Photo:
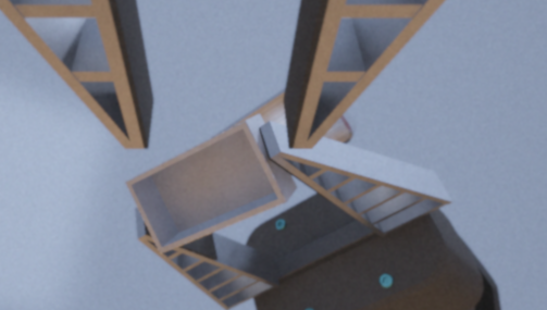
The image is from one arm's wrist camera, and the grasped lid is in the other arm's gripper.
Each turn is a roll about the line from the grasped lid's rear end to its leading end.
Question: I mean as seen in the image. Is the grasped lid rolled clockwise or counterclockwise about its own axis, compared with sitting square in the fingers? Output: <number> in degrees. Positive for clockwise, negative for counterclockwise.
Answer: 6
